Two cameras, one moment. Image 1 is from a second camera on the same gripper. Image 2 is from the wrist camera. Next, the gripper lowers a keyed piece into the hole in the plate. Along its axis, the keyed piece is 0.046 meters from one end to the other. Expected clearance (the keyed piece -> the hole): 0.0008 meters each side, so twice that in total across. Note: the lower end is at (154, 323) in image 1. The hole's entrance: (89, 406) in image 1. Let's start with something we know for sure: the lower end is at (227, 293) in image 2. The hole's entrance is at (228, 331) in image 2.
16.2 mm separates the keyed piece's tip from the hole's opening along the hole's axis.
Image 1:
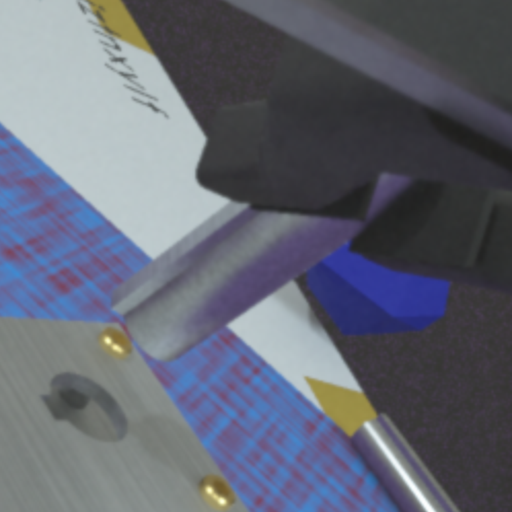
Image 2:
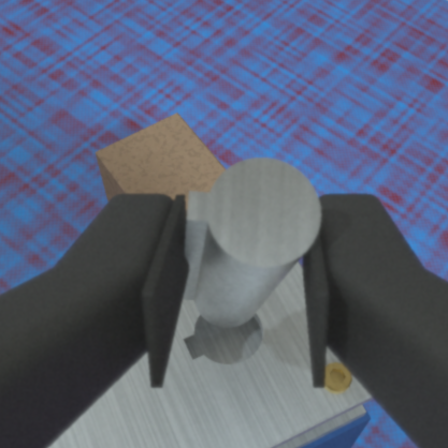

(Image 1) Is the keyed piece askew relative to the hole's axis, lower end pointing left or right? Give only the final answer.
left
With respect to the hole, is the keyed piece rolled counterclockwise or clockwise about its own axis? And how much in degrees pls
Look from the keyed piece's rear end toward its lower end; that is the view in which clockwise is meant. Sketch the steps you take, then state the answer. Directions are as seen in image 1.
Across its lower end, its midline runs from (116, 303) to (190, 343)
Matched to the hole, that would run from (120, 323) to (186, 323)
So it's rolled about 27° clockwise
Answer: 27° clockwise
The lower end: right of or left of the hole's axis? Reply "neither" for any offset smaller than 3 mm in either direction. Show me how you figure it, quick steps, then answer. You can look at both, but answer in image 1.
Lower end at (154, 323), hole at (89, 406)
Gap along the axis ≈ 16.2 mm
Pushed straight in, it lands at (87, 406)
Its miss has a component of 1.3 px left
Scale that way ≈ 7.32 px/mm
Offset = 1.3 / 7.32 = 0.2 mm
Answer: neither
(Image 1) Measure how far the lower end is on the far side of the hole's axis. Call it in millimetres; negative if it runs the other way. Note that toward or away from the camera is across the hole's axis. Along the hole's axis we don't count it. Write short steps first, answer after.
Image 1: lower end at (154, 323), hole at (89, 406)
Image 2: lower end at (227, 293), hole at (228, 331)
Let g be the gap along the axis, d the offset away from image 1's camera, and s the offset to the right in image 1
s ≈ -0.2 mm
In image 1 it looks 13.7 mm out along the axis: 0.86 g + 0.51 d = 13.7
In image 2 it looks 6.2 mm out along the axis: 0.39 g + 0.78 d - 0.49 s = 6.2
Solving: g = 16.0 mm, d = -0.2 mm
Answer: -0.2
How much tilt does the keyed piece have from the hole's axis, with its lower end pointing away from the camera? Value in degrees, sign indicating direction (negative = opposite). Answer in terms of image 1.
+12
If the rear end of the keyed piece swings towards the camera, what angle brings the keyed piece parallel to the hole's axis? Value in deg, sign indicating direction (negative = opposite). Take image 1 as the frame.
-12
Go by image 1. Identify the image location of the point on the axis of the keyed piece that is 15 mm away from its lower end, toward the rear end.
(232, 267)
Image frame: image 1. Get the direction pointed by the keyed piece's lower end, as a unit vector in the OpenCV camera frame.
[-0.67, 0.54, 0.51]
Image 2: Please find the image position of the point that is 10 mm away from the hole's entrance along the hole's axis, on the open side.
(229, 308)
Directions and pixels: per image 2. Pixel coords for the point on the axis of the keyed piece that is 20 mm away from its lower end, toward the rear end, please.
(239, 267)
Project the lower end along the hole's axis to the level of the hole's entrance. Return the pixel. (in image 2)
(226, 332)
